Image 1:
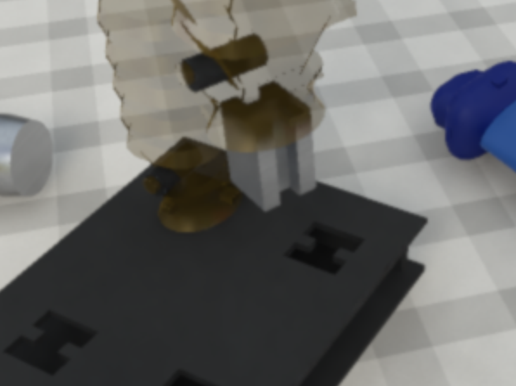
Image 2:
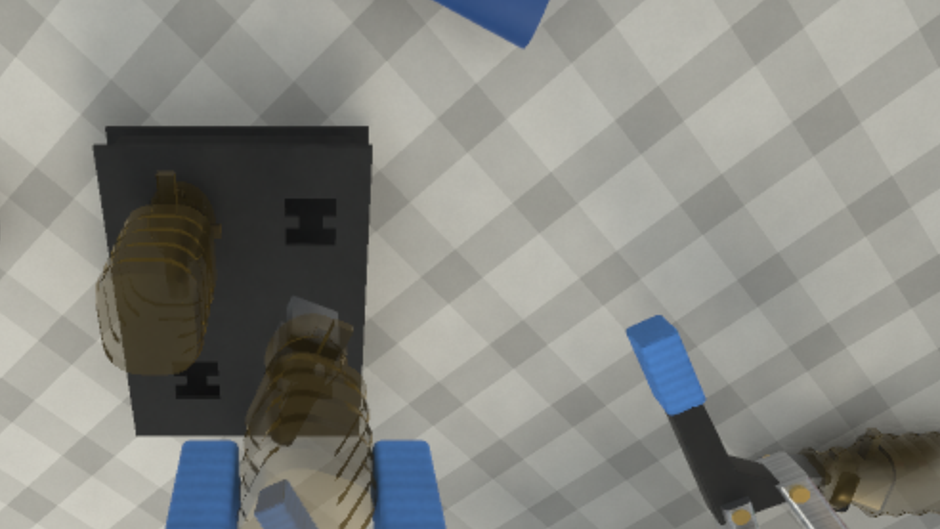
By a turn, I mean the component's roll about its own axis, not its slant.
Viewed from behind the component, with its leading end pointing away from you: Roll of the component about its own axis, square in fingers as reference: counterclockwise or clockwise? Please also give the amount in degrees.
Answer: clockwise, 23°
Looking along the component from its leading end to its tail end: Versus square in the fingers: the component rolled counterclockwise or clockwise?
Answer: counterclockwise
